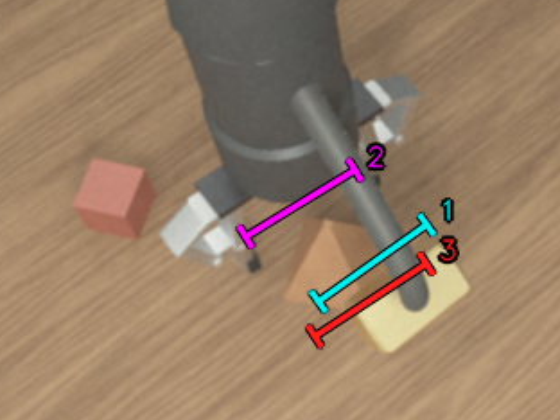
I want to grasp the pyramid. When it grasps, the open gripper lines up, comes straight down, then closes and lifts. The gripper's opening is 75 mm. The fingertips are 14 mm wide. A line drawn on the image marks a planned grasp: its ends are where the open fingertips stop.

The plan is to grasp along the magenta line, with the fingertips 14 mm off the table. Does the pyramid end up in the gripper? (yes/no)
no
